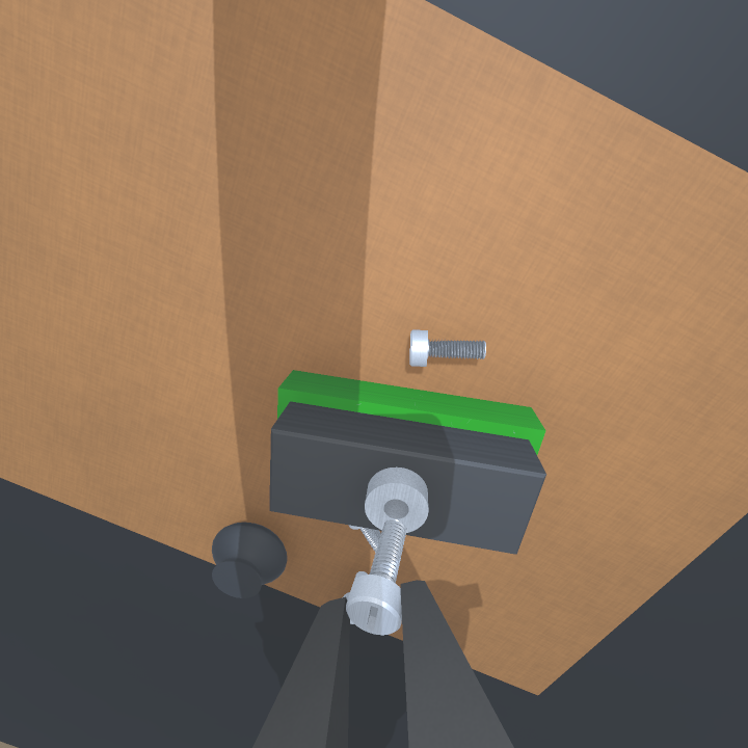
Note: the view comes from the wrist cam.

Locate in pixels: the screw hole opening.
(396, 509)
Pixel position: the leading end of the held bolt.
(395, 527)
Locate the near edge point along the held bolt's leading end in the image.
(395, 518)
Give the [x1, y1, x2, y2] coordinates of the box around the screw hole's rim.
[383, 499, 408, 518]
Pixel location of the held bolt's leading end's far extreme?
(394, 535)
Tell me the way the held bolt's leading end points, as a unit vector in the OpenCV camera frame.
[0.25, -0.43, 0.87]
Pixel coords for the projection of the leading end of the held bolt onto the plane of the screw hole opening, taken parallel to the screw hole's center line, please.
(396, 509)
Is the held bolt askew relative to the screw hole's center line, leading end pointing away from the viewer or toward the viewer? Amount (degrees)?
4.6° toward
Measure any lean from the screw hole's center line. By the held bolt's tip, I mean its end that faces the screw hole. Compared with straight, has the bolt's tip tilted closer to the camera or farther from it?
Closer to the camera.
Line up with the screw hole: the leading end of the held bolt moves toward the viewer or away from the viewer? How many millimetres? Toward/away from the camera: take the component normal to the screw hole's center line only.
0.1 mm toward
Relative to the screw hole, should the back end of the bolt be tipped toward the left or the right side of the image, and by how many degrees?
Toward the right side, 8.3 degrees
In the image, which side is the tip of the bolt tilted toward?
Right
